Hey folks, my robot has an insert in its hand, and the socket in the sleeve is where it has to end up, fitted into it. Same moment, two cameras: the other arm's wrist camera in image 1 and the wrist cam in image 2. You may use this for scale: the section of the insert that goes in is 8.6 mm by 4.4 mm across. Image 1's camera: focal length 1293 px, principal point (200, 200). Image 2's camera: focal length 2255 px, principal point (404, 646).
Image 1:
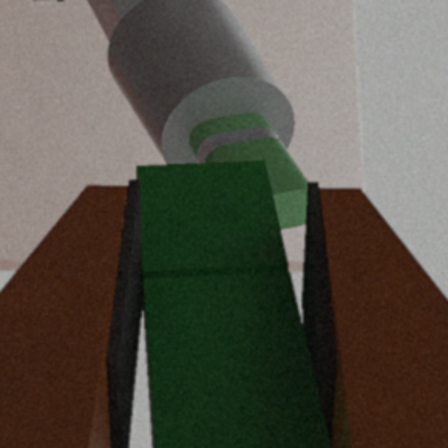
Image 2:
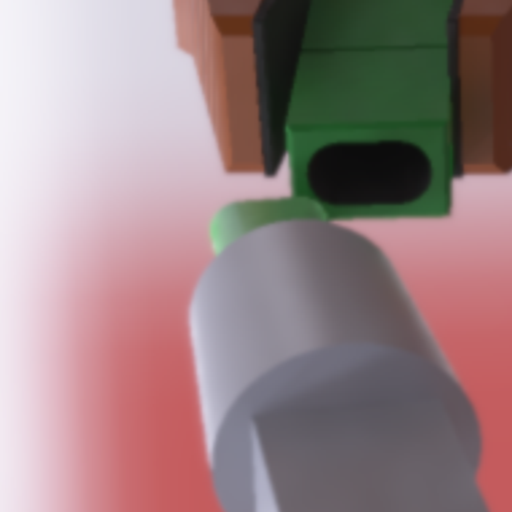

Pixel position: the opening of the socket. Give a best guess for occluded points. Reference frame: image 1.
(200, 194)
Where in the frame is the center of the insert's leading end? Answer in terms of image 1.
(277, 212)
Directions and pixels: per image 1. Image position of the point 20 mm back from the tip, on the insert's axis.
(215, 113)
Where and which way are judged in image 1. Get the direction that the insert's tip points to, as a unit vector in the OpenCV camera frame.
[0.28, 0.52, -0.81]
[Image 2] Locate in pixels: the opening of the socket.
(369, 173)
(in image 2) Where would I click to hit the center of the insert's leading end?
(268, 225)
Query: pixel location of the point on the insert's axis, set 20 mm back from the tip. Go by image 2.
(308, 342)
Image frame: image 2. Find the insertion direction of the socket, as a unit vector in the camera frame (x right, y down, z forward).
[0.03, -0.54, 0.84]
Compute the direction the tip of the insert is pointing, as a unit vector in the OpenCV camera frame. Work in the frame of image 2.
[-0.18, -0.53, 0.83]
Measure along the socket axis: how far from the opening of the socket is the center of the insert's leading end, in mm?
1.3 mm
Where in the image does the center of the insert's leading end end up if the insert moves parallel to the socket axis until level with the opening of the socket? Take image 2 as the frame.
(270, 218)
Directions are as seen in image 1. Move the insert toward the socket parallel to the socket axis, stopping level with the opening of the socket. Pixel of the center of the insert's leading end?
(279, 220)
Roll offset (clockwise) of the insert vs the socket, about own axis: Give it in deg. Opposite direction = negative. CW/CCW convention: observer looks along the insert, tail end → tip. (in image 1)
2
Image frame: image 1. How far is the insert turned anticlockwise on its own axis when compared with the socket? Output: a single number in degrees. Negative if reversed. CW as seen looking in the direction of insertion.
-2
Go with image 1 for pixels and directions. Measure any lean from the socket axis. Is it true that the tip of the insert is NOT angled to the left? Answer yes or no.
yes
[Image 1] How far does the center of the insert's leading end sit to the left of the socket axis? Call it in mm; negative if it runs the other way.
-6.7
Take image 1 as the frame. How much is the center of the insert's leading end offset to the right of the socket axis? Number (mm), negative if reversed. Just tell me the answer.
6.7
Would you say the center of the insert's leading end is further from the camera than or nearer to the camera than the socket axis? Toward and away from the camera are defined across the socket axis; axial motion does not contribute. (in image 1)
Further
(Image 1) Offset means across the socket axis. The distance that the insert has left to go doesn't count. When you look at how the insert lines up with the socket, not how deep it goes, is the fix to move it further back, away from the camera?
No
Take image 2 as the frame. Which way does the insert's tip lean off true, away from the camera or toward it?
Away
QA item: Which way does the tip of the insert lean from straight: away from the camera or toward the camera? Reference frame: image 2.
The tip leans 2° away from the camera.
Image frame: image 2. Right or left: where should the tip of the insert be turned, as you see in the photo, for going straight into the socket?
right
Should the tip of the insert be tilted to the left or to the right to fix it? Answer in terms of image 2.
The tip should be tilted to the right.
